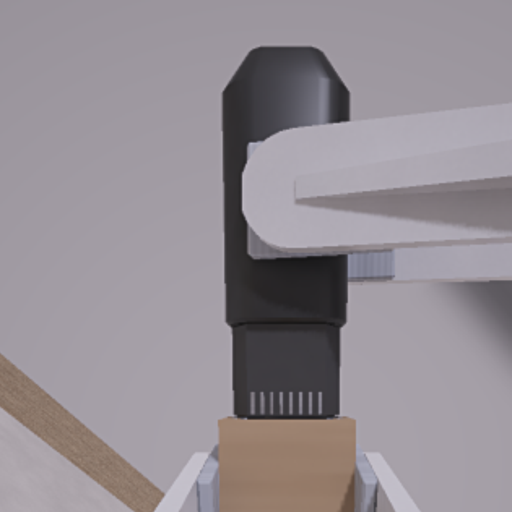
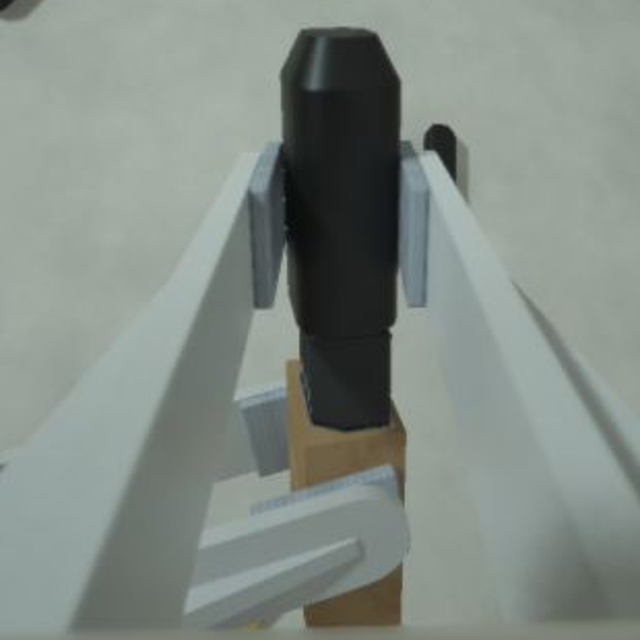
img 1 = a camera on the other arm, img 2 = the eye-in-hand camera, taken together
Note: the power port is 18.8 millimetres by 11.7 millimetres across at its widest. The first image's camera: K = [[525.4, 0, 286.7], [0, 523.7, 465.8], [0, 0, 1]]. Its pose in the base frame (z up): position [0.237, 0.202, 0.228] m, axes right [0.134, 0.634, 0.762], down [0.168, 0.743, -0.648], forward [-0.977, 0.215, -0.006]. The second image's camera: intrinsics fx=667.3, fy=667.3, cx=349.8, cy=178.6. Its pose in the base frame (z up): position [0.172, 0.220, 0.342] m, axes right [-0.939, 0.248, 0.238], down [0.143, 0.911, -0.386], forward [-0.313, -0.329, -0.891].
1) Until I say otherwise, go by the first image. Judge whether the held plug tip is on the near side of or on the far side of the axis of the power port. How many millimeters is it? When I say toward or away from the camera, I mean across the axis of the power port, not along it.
0 mm
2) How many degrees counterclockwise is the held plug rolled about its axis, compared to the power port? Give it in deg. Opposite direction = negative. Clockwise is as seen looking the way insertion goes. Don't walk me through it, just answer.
0
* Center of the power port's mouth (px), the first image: [287, 418]
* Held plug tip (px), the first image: [286, 415]
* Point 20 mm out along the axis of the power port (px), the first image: [287, 301]
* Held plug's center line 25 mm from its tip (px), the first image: [286, 267]
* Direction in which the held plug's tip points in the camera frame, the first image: [0.00, 0.99, 0.13]
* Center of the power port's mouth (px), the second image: [341, 393]
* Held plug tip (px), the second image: [340, 390]
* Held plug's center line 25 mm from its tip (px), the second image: [339, 247]
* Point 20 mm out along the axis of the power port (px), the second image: [340, 280]
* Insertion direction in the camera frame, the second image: [0.00, 0.95, 0.31]
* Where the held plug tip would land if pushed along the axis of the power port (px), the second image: [340, 392]
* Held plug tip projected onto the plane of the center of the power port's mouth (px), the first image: [286, 418]
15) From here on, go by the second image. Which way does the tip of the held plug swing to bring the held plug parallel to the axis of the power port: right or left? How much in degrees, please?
0°
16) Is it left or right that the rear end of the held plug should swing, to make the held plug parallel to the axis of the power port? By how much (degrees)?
0°
